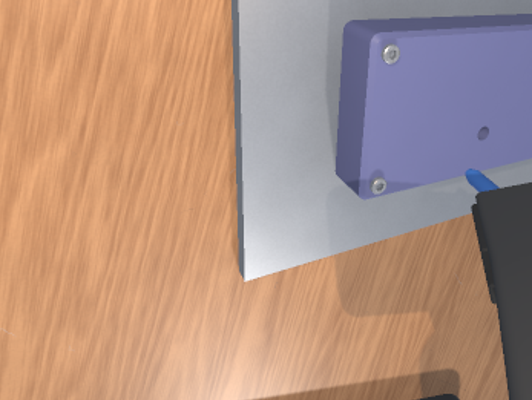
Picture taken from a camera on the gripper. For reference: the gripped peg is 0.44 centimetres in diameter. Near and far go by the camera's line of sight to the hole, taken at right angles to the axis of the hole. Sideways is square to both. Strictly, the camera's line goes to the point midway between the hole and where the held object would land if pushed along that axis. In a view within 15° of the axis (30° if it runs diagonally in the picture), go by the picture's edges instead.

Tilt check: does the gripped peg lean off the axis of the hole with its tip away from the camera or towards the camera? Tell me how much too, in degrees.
8° away
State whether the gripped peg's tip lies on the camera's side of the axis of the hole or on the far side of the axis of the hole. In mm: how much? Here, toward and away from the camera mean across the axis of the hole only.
23.0 mm to the camera's side
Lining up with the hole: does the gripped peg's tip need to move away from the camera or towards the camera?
away
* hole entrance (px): [483, 133]
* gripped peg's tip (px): [469, 173]
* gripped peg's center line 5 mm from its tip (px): [479, 181]
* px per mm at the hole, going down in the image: 3.0
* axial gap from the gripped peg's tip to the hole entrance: 22.5 mm
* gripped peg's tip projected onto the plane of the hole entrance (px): [421, 141]
